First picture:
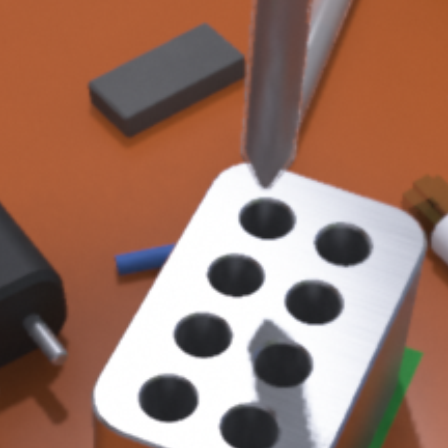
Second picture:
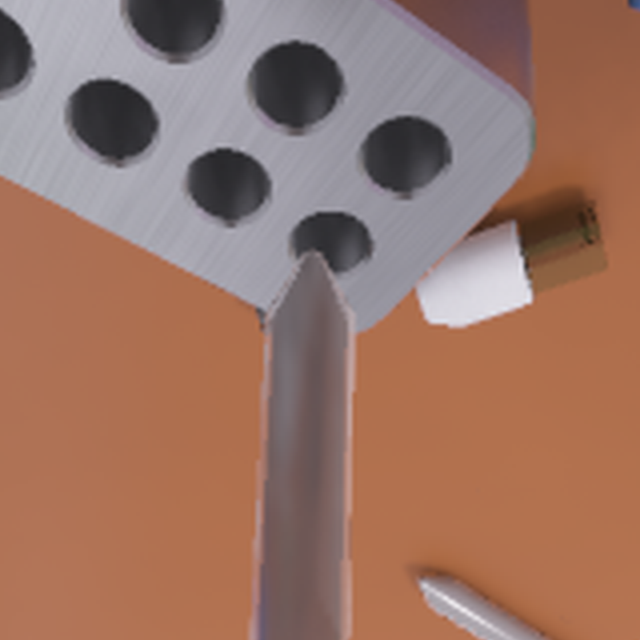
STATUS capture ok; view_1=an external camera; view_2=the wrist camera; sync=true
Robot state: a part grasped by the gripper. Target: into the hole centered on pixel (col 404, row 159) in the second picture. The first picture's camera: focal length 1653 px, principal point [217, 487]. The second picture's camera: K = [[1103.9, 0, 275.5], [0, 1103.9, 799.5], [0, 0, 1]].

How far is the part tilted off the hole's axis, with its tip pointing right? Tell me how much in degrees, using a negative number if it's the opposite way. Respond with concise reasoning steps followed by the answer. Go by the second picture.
Tip at [312, 259]
50 mm back along its center line: [300, 604]
If it were straight, that would be at [297, 602]
The difference has a component of 2.9 px right
At about 8.97 px/mm, that's 2.9 / 8.97 = 0.3 mm
Its rear end leans asin(0.3 / 50) = 0° that way
Answer: 0

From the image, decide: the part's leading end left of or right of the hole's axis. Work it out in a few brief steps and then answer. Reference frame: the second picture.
Tip at [312, 259], hole at [404, 159]
Gap along the axis ≈ 22.9 mm
Pushed straight in, it lands at [317, 129]
Its miss has a component of 87.5 px left
Scale that way ≈ 7.37 px/mm
Offset = 87.5 / 7.37 = 11.9 mm
Answer: Left

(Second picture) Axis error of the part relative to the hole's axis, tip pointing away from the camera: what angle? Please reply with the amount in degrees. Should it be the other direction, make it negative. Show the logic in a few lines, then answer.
Tip at [312, 259]
50 mm back along its center line: [300, 604]
If it were straight, that would be at [297, 602]
The difference has a component of 1.6 px away from the camera
At about 4.67 px/mm, that's 1.6 / 4.67 = 0.3 mm
Its rear end leans asin(0.3 / 50) = 0° that way
Answer: 0

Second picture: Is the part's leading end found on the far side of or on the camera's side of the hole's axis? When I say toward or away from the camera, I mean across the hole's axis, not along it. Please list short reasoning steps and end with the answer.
The second picture: tip at [312, 259], hole at [404, 159]
The first picture: tip at [264, 187], hole at [267, 218]
Let g be the gap along the axis, d the offset away from the second picture's camera, and s the offset to the right in the second picture
s ≈ -11.9 mm
In the second picture it looks 10.4 mm out along the axis: 0.63 g + 0.77 d + 0.04 s = 10.4
In the first picture it looks -1.1 mm across the axis (right is positive): 0.96 d - 0.3 s = -1.1
Solving: g = 23.2 mm, d = -4.9 mm
Answer: Camera's side

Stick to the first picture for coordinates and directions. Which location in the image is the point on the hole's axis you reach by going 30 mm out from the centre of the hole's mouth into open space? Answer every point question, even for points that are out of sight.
[276, 117]

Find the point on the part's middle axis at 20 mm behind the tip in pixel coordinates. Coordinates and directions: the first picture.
[271, 114]

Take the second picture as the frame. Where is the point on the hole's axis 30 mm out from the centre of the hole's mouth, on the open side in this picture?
[403, 330]

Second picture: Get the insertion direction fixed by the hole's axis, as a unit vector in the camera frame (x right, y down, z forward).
[0.04, -0.94, 0.35]

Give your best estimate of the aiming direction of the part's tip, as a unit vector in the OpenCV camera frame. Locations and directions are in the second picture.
[0.04, -0.94, 0.34]

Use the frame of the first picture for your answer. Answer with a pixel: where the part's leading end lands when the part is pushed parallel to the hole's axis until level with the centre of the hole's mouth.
[258, 262]
